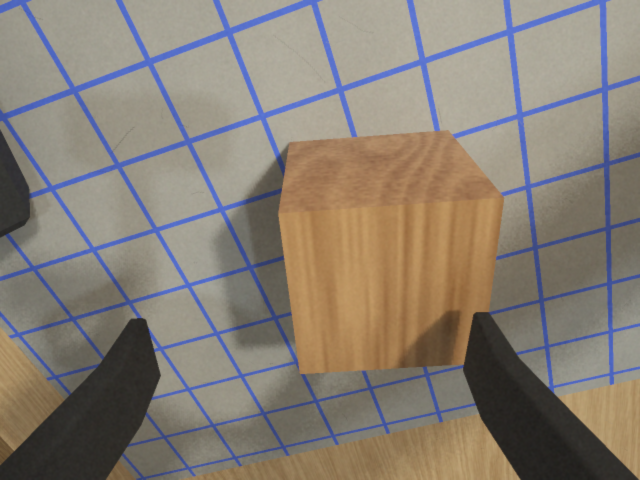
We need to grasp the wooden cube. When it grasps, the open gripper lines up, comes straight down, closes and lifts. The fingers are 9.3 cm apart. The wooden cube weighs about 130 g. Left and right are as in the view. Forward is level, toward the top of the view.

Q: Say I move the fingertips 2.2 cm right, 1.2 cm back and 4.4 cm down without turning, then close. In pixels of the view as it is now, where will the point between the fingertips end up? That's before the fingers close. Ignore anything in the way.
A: (368, 289)

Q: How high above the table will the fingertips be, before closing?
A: 2.6 cm

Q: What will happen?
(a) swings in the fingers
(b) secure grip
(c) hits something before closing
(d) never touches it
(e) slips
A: b
